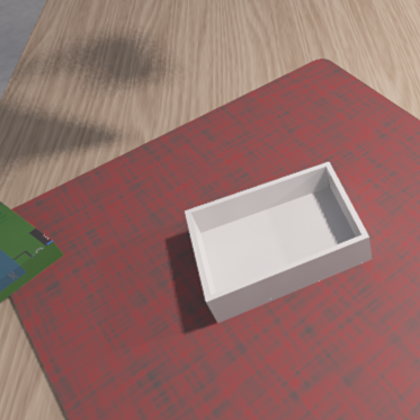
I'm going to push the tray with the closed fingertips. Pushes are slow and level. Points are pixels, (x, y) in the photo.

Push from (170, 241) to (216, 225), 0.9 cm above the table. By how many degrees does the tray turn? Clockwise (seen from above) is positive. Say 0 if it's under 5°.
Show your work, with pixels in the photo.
In the photo, it goes mostly right.
The center of mass is at (279, 238).
The push's line passes above the center of mass.
Pushing right, above the center of mass, turns it clockwise.
Answer: 8
